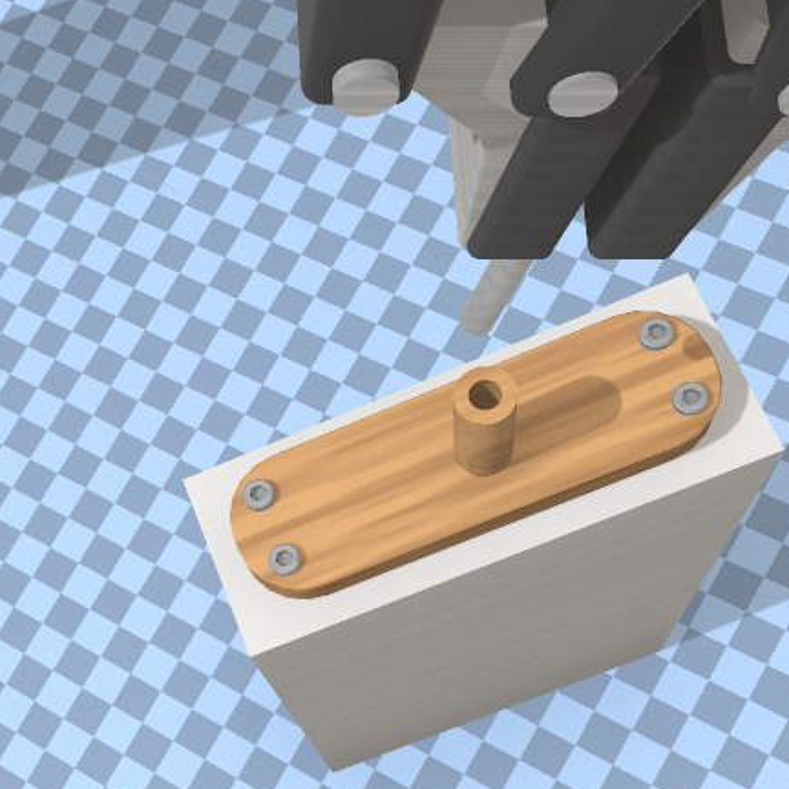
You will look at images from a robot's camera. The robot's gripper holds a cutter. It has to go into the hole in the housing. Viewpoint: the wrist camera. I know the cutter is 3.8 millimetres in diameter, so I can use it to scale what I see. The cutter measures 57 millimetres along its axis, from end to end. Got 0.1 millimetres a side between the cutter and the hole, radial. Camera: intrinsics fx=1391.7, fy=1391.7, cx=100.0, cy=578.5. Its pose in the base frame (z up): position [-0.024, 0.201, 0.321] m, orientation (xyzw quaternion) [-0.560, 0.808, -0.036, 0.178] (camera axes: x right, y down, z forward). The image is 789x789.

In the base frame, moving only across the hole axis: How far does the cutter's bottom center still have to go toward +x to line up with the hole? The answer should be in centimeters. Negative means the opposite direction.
-0.1
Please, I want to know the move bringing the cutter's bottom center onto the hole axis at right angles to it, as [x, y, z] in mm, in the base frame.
[-1.2, -0.8, 0.0]
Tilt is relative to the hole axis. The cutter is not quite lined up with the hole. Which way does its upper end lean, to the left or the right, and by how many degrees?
To the right, 14°
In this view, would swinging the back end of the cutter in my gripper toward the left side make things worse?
No
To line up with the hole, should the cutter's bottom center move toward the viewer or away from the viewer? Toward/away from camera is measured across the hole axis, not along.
toward
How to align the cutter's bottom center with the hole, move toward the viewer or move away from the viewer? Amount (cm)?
0.1 cm toward
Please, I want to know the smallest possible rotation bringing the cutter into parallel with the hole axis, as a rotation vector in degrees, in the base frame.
[-14, 5, 0]
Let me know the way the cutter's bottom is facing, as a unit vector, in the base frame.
[0.08, 0.23, -0.97]
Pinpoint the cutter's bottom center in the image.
(476,321)
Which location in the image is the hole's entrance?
(485,394)
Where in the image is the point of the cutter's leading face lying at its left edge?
(459,320)
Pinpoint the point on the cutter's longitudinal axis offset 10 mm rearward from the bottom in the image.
(501,278)
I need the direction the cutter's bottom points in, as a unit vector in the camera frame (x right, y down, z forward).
[0.00, 0.27, 0.96]
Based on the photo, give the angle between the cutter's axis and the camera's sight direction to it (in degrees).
30
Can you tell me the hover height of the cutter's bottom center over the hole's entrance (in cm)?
1.9
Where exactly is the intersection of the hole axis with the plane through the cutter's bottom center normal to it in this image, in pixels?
(487,328)
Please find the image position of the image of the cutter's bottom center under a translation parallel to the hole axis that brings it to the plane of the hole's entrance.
(475,389)
